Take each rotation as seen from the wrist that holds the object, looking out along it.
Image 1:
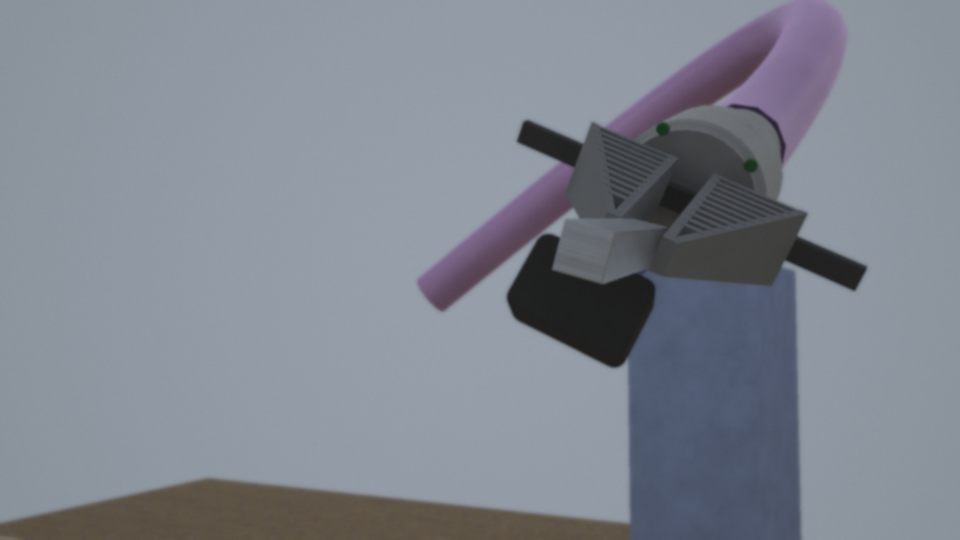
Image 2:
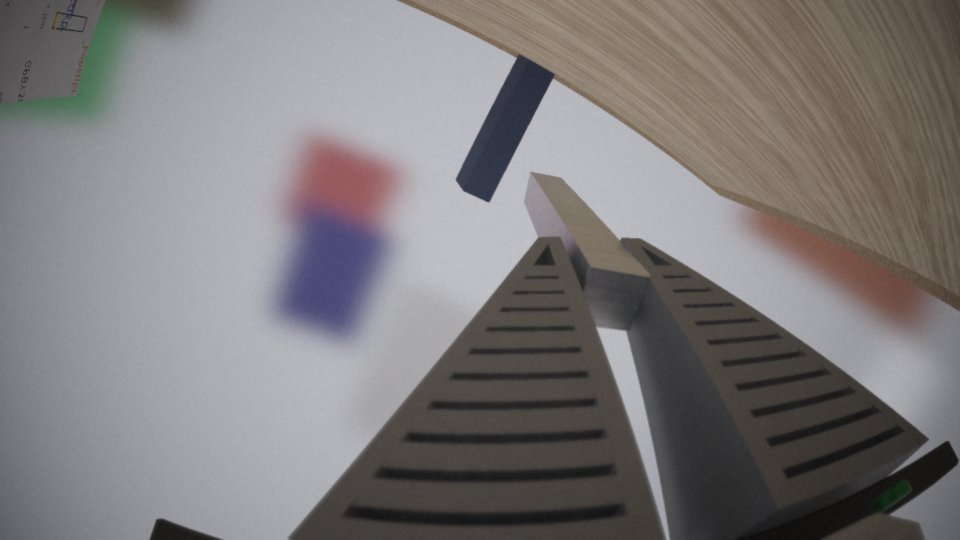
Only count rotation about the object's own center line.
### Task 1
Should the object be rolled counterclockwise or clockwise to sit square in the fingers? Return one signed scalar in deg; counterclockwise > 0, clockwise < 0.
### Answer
10
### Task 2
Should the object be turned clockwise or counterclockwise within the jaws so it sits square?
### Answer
counterclockwise
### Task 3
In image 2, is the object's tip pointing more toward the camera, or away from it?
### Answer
away
